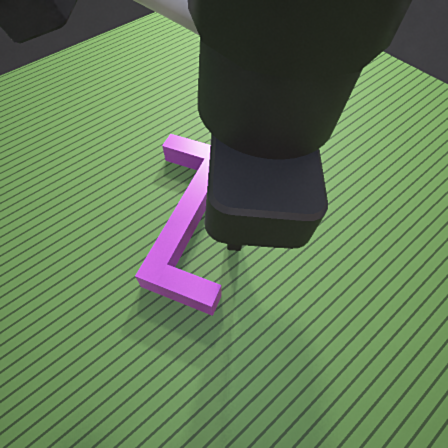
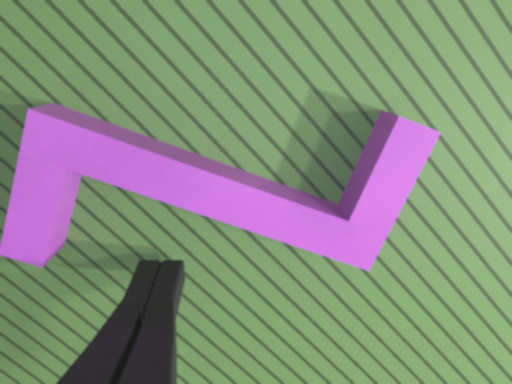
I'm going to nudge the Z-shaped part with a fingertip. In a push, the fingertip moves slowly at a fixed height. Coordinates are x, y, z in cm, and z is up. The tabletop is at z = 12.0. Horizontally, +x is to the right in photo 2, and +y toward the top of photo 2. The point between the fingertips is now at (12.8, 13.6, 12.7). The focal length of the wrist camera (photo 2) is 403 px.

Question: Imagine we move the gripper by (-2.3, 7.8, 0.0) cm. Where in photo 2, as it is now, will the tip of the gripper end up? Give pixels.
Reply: (84, 81)

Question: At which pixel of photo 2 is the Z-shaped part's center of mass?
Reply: (213, 188)

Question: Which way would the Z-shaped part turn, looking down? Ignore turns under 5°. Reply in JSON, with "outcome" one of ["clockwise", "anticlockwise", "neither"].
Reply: {"outcome": "clockwise"}

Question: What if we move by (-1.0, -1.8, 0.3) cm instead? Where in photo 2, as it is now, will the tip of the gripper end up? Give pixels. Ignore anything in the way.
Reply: (141, 310)

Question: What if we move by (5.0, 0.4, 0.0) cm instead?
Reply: (277, 260)
